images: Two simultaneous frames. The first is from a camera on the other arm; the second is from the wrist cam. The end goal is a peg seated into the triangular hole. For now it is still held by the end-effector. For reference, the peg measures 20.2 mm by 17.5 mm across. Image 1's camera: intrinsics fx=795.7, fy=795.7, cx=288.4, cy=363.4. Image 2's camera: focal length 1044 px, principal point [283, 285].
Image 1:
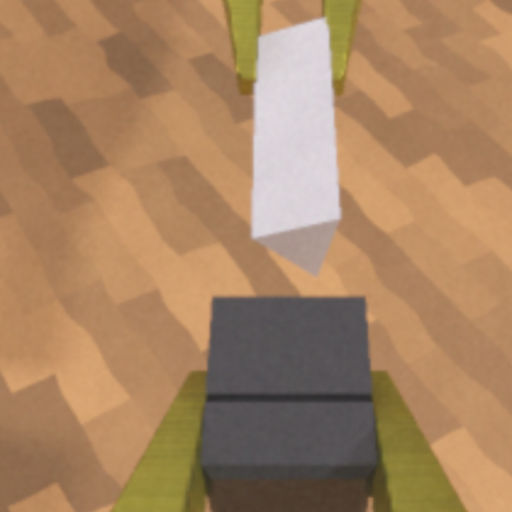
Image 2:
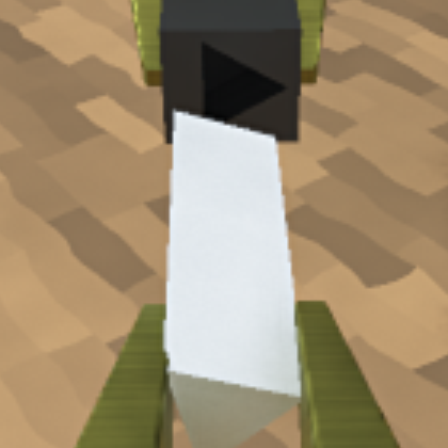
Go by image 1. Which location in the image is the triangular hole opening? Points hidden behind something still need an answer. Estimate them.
[288, 334]
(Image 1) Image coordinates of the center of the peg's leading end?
[302, 245]
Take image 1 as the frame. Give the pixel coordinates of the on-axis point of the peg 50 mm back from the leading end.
[299, 102]
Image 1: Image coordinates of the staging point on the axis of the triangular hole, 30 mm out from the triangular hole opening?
[288, 225]
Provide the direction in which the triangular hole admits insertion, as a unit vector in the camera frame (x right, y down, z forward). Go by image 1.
[0.00, 0.84, -0.54]
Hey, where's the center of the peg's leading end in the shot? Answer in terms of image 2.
[217, 149]
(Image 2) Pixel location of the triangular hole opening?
[231, 88]
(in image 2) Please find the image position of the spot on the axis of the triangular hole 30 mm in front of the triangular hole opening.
[233, 155]
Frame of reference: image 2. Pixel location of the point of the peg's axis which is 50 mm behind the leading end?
[221, 306]
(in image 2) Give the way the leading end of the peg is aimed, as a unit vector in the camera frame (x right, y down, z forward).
[-0.06, -0.60, 0.80]
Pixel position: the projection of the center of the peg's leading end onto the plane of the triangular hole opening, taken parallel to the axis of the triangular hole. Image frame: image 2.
[216, 94]
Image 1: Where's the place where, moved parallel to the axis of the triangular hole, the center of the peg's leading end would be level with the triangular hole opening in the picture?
[304, 338]
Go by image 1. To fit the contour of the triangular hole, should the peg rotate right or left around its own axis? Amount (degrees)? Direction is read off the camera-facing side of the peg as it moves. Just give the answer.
left, 13°
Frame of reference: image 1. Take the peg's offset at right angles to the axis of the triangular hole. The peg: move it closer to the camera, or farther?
Closer
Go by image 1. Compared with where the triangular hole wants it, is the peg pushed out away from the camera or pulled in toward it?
Pushed out
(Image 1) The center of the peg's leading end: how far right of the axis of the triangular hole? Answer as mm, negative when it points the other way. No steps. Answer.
3
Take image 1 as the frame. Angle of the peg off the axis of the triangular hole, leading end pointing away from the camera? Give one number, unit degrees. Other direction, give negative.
-1
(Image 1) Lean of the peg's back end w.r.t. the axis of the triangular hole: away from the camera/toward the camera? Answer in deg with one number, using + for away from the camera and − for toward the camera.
1
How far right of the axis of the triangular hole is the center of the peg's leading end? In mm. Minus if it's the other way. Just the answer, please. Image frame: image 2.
-3
